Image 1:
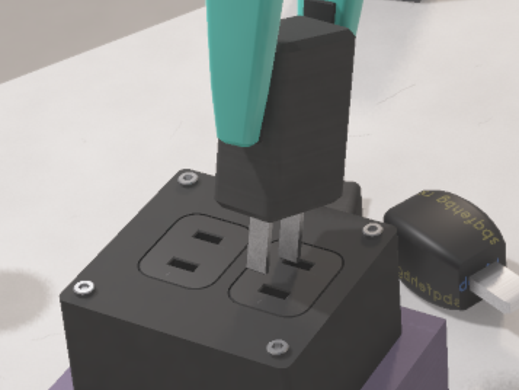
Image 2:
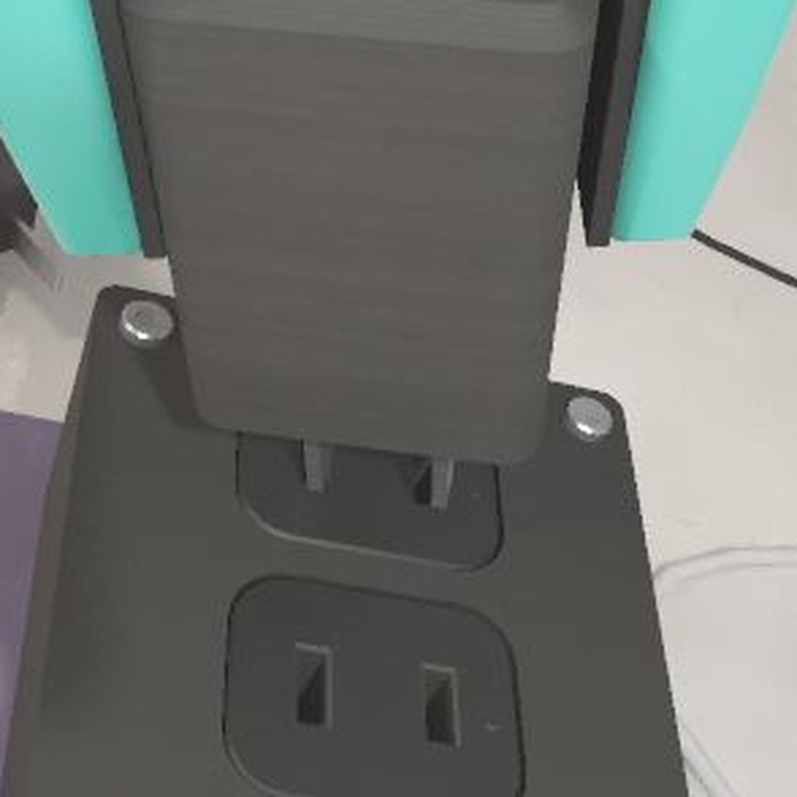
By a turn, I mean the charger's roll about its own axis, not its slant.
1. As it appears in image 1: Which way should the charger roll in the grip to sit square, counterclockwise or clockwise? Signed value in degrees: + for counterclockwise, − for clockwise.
+11
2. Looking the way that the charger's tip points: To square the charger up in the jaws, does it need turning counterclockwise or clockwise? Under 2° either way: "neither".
Counterclockwise
